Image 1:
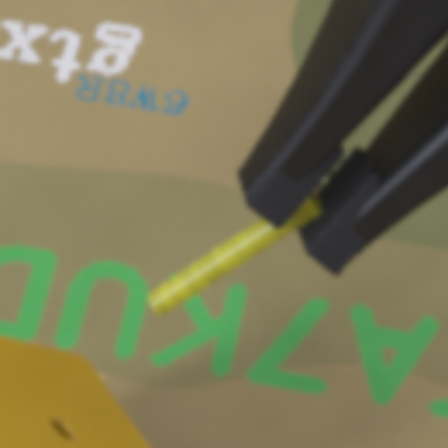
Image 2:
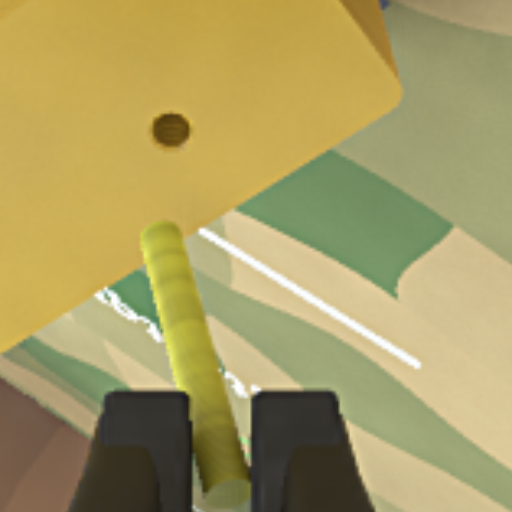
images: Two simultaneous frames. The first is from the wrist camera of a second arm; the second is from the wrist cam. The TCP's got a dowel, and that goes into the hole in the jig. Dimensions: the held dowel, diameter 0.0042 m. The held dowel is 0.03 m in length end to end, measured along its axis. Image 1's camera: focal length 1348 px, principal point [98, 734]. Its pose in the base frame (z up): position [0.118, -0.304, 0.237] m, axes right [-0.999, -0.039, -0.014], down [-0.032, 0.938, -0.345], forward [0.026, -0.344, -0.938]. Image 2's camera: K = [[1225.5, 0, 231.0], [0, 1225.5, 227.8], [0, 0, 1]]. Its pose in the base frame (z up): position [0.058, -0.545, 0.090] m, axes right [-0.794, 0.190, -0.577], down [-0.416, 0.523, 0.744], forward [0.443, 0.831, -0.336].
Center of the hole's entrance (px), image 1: [62, 428]
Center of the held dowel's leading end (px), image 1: [156, 304]
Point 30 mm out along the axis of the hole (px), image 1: [174, 294]
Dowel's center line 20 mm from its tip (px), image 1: [258, 237]
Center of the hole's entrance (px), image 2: [171, 132]
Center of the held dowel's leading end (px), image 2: [160, 236]
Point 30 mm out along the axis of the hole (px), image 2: [161, 284]
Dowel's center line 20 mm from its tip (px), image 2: [203, 395]
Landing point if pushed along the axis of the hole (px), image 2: [169, 109]
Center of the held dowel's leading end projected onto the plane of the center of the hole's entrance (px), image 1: [61, 419]

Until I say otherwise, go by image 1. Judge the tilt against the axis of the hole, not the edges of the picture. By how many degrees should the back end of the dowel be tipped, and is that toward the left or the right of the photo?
16°, toward the left.

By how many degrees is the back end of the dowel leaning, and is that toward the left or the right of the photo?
16°, toward the right.

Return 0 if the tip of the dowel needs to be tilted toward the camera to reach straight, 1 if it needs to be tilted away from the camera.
0

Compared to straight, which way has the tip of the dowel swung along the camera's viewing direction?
Away from the camera

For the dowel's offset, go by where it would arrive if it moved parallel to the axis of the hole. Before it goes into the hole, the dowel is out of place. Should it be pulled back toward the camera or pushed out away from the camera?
Pulled back

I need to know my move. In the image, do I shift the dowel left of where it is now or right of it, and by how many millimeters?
Right of it, 1.2 mm

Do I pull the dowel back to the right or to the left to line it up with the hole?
right

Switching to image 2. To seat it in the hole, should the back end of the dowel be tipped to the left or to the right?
left

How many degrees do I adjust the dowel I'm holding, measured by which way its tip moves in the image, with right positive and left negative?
14°
